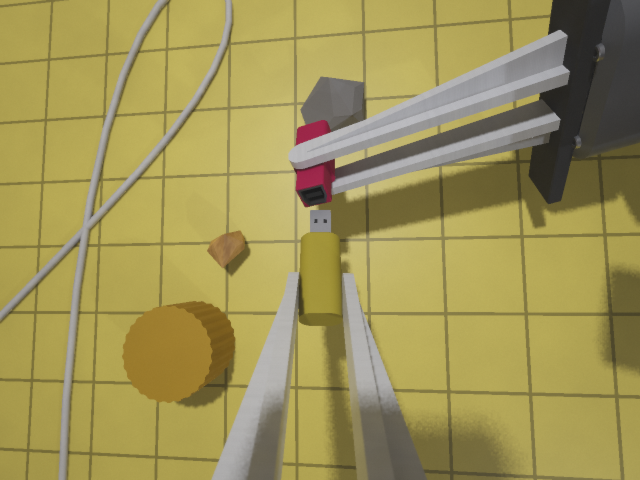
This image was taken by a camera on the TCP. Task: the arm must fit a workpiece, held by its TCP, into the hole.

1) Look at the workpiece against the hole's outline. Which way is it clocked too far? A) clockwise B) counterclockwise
A

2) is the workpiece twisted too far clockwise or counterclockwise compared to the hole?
clockwise

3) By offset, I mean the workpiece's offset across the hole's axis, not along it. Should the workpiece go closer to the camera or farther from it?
Closer

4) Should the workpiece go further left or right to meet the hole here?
left

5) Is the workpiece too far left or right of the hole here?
right

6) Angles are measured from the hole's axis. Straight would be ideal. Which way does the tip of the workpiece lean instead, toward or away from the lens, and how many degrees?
Toward the lens, 3°

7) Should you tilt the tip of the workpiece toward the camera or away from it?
away

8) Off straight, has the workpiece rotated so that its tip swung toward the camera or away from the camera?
Toward the camera
